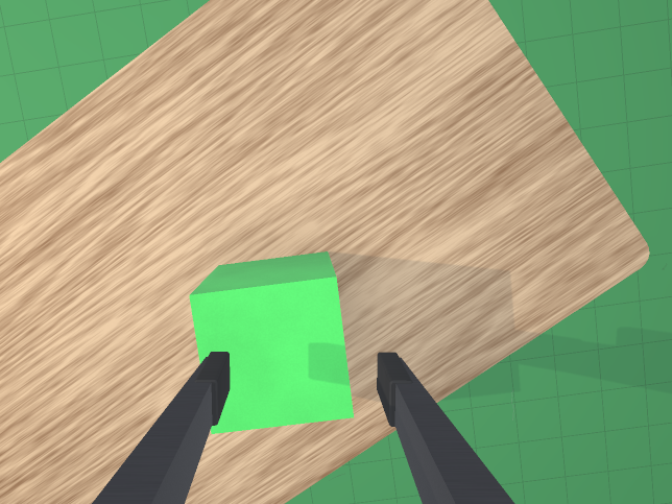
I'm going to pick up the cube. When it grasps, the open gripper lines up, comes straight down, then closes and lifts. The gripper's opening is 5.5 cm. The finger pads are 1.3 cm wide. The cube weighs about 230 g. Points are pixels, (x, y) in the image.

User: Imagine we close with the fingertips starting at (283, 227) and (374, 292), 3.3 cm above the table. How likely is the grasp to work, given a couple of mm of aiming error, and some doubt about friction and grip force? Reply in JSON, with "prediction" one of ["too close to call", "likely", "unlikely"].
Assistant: {"prediction": "unlikely"}
